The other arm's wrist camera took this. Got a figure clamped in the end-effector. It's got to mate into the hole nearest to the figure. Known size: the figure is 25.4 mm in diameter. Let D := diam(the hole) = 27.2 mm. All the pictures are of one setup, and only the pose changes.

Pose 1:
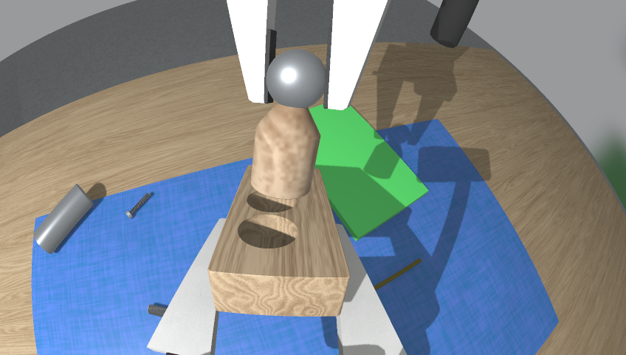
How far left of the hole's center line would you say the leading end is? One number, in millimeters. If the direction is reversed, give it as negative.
-4.9
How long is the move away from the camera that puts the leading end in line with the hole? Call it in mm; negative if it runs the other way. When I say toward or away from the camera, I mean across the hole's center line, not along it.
-3.0
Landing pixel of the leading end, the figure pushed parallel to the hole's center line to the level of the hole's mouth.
(278, 226)
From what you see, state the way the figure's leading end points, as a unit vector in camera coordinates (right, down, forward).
[-0.17, 0.89, 0.41]

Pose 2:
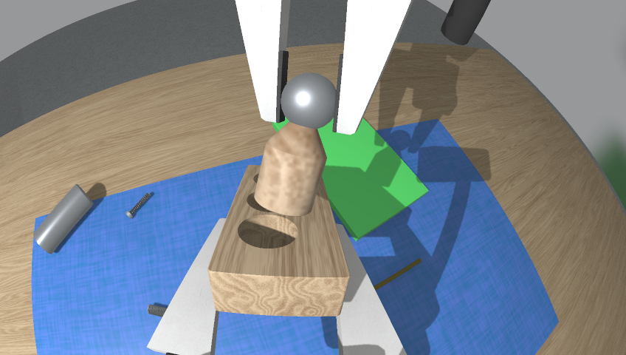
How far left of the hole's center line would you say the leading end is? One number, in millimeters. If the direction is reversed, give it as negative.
-6.2
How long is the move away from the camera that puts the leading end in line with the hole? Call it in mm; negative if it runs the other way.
-1.1
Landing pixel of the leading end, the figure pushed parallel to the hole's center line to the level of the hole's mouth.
(281, 229)
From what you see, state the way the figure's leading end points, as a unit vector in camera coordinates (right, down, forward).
[-0.26, 0.93, 0.27]

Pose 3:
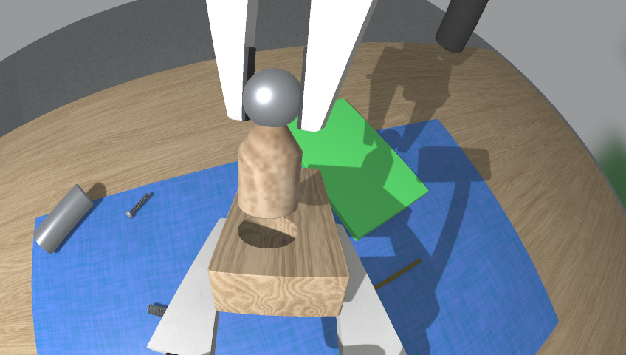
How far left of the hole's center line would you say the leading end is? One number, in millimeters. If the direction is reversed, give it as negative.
0.0
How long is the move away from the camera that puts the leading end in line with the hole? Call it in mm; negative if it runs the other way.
0.0
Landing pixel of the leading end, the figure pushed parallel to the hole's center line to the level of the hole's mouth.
(267, 230)
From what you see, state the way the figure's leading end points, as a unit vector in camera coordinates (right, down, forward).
[-0.09, 0.92, 0.38]

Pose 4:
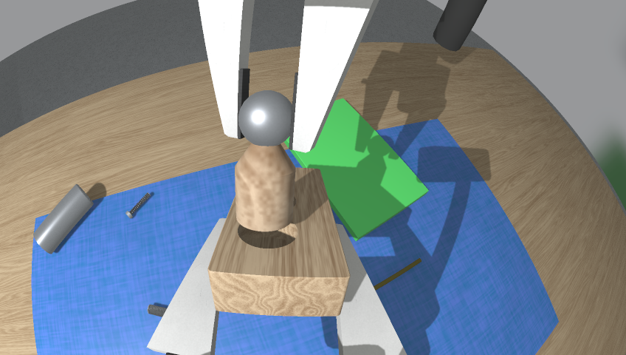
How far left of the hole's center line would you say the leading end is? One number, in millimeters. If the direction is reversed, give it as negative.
+1.6
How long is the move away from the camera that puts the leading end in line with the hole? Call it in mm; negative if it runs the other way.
-3.2
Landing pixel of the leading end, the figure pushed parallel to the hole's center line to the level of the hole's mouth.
(264, 226)
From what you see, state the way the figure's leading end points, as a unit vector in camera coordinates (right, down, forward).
[-0.08, 0.94, 0.34]

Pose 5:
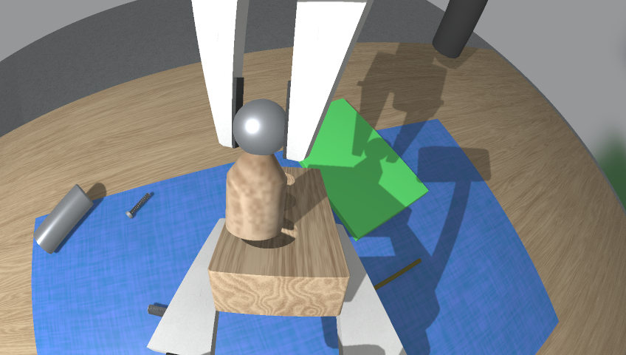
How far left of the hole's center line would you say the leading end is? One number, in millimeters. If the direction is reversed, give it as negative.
+6.3
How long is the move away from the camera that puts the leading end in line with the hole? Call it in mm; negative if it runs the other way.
-1.1
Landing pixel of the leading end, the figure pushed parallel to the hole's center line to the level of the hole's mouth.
(253, 228)
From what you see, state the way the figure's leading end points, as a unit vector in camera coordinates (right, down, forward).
[-0.13, 0.94, 0.31]

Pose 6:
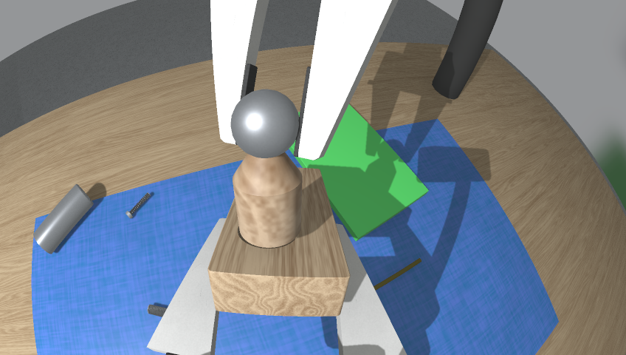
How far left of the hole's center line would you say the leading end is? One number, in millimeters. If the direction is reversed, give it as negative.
-0.9
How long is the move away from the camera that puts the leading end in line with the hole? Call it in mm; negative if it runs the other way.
+7.4
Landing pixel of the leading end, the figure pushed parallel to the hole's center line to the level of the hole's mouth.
(269, 239)
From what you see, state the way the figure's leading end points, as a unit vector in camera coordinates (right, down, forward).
[-0.04, 0.86, 0.51]
